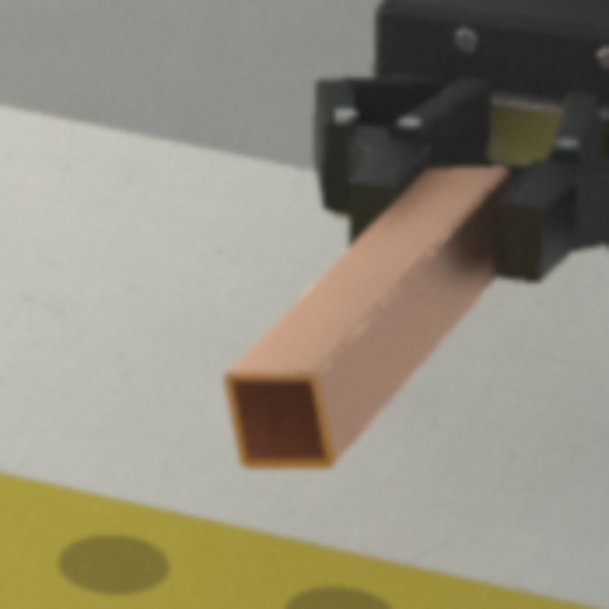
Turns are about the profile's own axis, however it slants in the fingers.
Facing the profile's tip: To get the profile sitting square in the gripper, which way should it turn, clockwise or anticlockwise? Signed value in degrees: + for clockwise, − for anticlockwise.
11.4
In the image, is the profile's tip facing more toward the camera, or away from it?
toward
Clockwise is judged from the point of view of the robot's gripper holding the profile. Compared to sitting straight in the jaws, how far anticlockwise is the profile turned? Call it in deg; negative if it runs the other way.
-11.4
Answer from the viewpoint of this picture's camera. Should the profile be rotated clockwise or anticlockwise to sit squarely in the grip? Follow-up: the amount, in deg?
clockwise, 11.4°
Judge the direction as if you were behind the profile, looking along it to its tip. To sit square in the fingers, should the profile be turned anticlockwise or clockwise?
anticlockwise
